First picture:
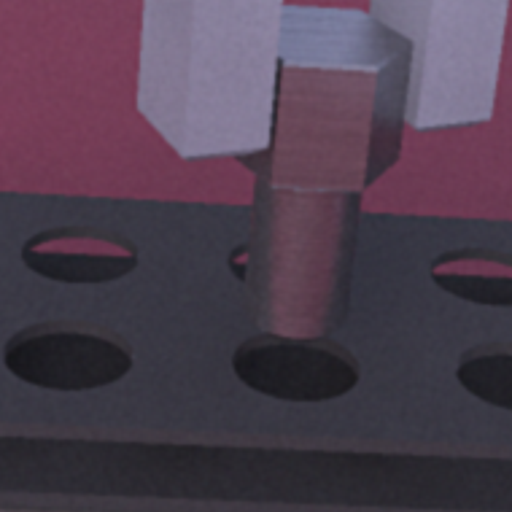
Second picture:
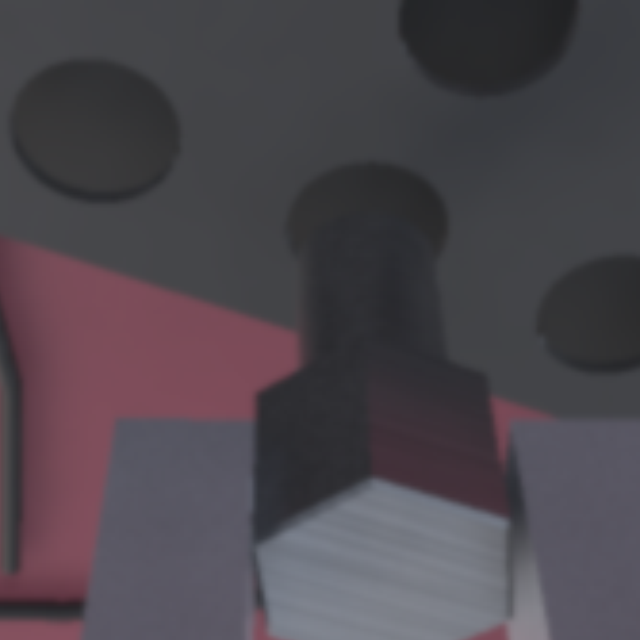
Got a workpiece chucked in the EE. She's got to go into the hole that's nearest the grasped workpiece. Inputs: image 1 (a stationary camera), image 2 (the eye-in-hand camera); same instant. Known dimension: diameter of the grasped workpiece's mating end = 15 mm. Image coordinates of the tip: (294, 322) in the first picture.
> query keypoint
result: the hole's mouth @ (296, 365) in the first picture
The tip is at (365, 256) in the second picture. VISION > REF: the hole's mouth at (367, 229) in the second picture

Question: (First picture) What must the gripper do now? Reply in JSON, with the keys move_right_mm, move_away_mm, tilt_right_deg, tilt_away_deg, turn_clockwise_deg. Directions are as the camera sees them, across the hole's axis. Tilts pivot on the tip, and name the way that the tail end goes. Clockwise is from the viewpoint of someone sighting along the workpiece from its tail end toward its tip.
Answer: {"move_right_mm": 1.0, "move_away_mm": -0.8, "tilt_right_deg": 0, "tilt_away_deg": 0, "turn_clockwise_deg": 0}
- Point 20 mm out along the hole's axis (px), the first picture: (309, 241)
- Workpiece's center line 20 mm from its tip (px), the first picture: (307, 196)
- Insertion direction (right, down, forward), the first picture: [-0.09, 0.92, 0.37]
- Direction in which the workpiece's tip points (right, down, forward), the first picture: [-0.09, 0.92, 0.37]
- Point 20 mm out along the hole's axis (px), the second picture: (375, 347)
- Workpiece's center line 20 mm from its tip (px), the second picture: (373, 382)
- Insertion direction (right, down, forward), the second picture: [0.00, -0.58, 0.81]
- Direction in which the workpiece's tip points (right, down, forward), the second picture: [0.00, -0.58, 0.81]
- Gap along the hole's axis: 6.5 mm
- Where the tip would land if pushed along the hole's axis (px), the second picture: (363, 221)
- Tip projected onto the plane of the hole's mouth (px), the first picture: (290, 361)
